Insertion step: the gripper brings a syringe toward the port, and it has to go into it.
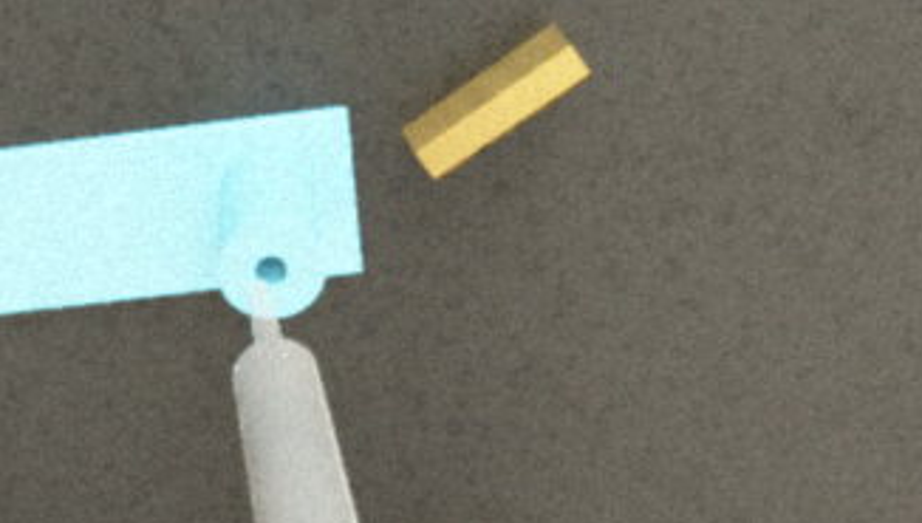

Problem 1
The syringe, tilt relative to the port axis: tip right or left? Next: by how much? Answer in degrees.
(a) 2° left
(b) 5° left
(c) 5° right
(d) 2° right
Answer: b
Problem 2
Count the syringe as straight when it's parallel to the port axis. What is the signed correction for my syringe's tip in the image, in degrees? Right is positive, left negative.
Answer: 5°
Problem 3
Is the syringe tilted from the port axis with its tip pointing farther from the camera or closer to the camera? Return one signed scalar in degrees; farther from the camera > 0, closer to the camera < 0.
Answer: -5
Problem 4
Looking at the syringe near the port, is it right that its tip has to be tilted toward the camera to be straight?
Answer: No
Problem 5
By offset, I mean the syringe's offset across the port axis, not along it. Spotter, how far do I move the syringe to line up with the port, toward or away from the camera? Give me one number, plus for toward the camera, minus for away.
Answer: -2.1 mm
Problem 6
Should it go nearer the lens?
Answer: No
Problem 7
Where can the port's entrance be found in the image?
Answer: (271, 270)
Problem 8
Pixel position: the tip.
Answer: (257, 289)
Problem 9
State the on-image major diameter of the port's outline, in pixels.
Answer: 33
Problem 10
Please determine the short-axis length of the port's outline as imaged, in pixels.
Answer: 30
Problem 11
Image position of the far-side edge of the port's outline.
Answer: (272, 285)
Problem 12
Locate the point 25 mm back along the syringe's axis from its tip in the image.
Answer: (275, 376)
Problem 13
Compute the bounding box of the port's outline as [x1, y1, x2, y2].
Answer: [254, 255, 288, 285]
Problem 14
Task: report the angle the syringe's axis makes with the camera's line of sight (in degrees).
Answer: 32
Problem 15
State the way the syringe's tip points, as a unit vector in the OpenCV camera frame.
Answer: [-0.06, -0.47, 0.88]
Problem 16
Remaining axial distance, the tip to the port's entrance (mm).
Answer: 11.1 mm
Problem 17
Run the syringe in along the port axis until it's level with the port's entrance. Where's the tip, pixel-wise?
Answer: (256, 260)
